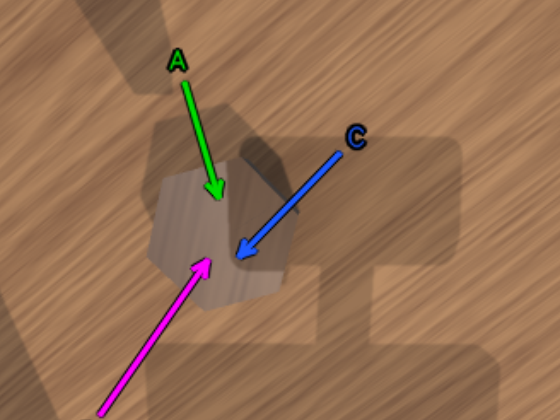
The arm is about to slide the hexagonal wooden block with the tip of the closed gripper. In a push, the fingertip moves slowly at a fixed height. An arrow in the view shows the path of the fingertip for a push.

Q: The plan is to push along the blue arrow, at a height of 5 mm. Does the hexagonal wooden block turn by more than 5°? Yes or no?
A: Yes
